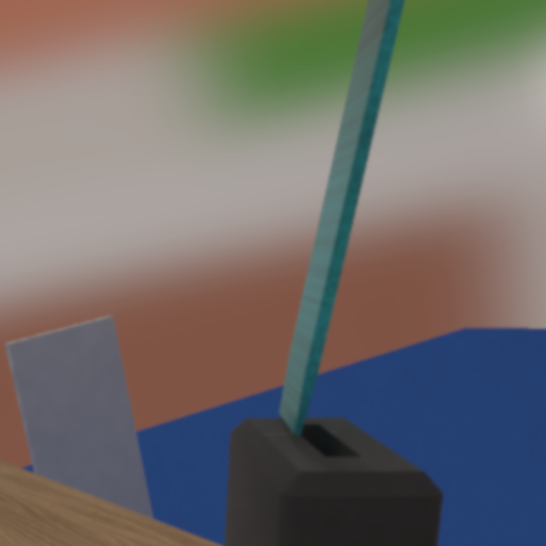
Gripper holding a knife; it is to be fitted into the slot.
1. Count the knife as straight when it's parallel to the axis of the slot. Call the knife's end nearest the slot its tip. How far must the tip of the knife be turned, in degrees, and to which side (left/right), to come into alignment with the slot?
8.8 degrees, right
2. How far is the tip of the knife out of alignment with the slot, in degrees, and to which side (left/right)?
8.8 degrees, left
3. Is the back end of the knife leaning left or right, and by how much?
Right, 8.8°
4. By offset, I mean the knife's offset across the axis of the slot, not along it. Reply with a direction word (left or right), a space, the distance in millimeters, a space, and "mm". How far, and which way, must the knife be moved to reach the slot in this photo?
right 4 mm
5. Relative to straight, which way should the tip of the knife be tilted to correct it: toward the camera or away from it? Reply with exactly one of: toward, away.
away
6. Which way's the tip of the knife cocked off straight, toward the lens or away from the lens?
Toward
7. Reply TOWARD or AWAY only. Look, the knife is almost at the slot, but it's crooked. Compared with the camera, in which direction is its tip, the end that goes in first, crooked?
TOWARD
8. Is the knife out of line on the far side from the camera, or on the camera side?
On the far side from the camera, 4 mm.
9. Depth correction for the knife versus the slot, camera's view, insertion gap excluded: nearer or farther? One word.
nearer
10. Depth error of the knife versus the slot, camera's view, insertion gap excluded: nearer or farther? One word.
farther
